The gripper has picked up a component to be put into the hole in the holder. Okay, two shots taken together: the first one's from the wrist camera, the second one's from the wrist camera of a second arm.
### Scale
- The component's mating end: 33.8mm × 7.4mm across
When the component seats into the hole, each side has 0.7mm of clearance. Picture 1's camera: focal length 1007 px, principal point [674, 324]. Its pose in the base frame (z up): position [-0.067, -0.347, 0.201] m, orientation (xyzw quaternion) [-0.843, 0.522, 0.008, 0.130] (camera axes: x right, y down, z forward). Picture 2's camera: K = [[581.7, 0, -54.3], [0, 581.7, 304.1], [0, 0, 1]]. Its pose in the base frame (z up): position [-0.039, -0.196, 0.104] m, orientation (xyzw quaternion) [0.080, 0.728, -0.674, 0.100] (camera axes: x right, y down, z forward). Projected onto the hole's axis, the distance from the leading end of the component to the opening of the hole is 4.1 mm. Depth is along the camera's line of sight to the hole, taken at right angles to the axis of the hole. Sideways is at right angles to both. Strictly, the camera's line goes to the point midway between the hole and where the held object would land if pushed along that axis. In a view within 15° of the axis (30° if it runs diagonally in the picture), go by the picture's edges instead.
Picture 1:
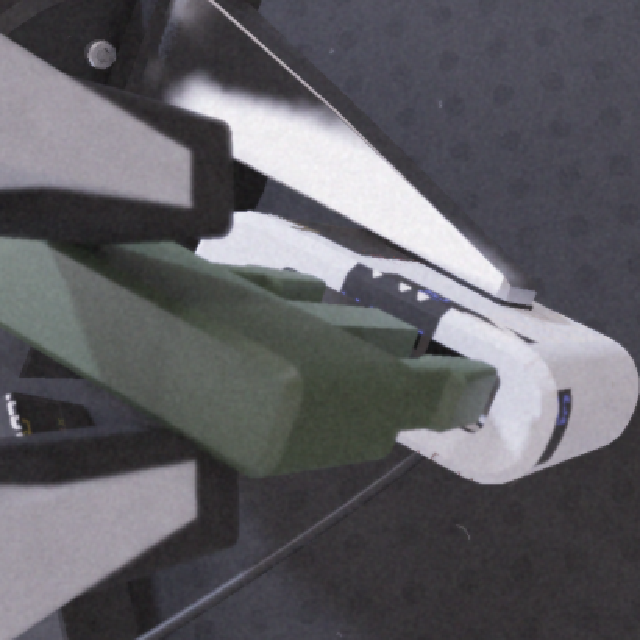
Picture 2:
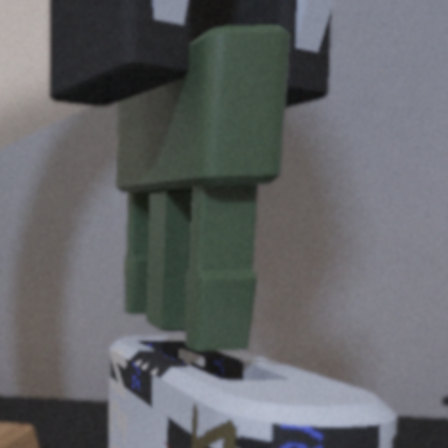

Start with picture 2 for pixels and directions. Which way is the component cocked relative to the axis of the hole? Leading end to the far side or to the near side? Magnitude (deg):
far side, 5 degrees
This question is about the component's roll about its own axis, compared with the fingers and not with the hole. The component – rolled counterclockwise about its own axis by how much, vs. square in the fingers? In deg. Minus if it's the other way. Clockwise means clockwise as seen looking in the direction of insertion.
-24
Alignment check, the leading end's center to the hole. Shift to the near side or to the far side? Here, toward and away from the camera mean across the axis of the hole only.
near side
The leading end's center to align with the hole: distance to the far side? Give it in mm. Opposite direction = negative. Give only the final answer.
-3
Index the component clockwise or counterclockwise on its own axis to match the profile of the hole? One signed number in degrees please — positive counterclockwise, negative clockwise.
-1
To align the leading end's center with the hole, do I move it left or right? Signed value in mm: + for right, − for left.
3
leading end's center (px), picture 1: [389, 346]
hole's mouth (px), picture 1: [377, 347]
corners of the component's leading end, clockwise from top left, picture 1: [308, 272], [499, 369], [477, 425], [288, 325]
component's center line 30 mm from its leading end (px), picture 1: [206, 341]
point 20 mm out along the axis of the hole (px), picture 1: [280, 352]
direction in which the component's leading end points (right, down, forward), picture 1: [0.32, 0.04, 0.95]
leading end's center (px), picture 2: [176, 327]
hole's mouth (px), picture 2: [198, 356]
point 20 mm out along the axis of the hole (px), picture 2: [200, 225]
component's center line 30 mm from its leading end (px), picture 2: [184, 132]
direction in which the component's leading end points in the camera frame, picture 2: [0.02, 0.99, 0.16]
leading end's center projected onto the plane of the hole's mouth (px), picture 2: [176, 352]
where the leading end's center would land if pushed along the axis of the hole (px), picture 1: [406, 345]
